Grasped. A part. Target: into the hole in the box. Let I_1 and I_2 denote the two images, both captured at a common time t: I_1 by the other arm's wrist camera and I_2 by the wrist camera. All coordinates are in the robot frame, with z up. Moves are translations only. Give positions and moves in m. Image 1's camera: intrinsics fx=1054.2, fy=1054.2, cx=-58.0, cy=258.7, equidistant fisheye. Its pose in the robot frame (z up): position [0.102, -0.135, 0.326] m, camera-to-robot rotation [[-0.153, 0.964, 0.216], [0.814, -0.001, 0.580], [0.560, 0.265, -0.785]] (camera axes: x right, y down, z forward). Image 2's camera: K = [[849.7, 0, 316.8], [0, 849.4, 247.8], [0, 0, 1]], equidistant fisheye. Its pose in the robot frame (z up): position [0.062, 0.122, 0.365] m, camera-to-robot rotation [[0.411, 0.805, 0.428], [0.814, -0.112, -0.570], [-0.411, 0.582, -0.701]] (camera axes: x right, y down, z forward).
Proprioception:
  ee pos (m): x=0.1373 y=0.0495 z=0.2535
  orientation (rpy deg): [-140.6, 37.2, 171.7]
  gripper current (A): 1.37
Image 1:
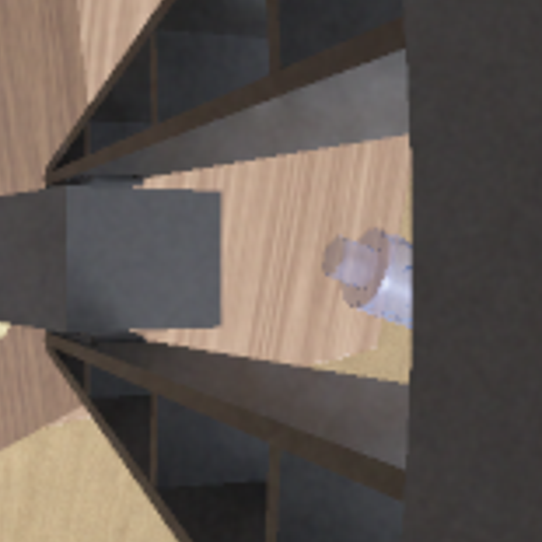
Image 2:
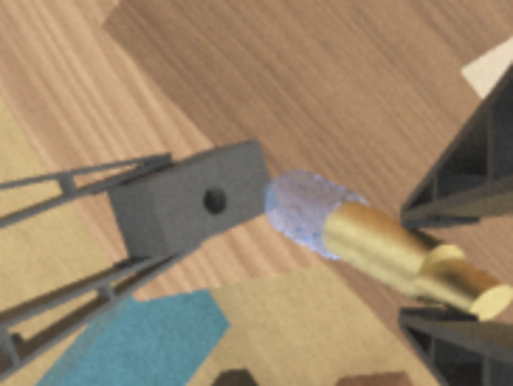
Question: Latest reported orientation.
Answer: [-140.6, 37.2, 171.7]

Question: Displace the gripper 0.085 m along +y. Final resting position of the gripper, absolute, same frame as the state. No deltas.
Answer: x=0.1373 y=0.1345 z=0.2535

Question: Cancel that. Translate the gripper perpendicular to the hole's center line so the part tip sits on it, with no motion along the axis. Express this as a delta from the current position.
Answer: x=0.0025 y=0.0010 z=-0.0027
